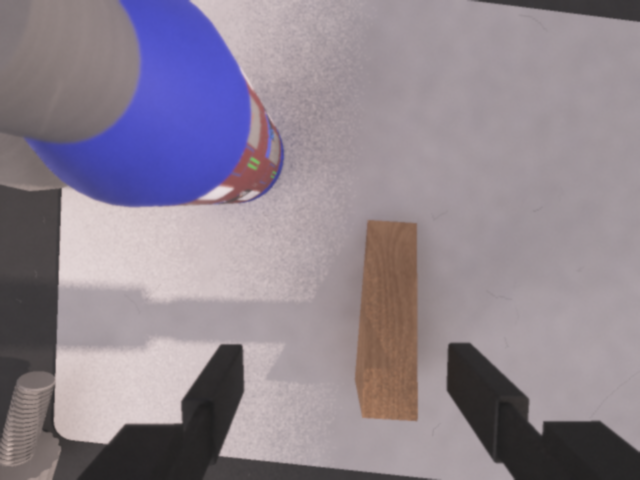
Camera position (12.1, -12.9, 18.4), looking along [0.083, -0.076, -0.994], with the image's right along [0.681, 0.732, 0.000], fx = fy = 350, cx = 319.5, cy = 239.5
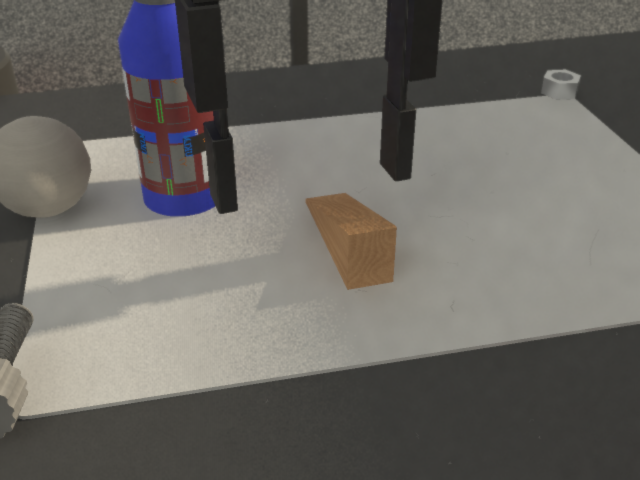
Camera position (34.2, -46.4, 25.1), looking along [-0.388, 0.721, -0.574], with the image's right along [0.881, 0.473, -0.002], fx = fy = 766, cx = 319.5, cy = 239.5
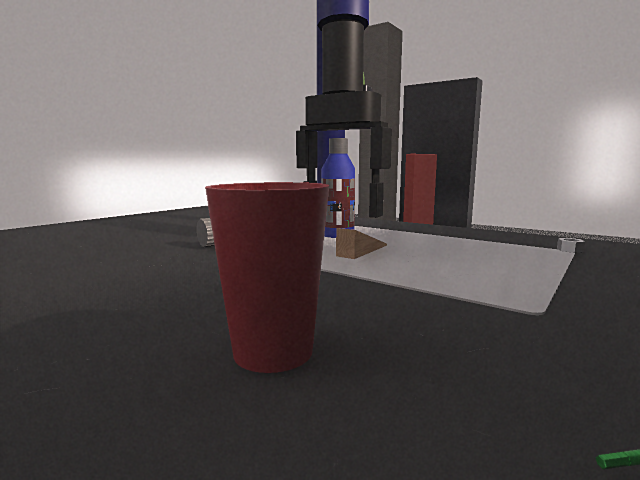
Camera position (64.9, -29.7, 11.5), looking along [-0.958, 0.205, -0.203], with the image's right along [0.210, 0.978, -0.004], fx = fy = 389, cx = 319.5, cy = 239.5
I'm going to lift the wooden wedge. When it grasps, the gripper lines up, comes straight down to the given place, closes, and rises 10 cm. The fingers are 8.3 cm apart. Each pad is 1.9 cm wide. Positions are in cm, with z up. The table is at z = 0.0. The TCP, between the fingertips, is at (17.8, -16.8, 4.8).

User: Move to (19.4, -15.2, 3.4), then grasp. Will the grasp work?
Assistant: No

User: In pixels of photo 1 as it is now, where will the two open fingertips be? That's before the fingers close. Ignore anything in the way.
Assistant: (300, 355) and (485, 354)

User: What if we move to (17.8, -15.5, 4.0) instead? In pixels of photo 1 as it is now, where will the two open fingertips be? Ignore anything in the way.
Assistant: (268, 341) and (462, 340)
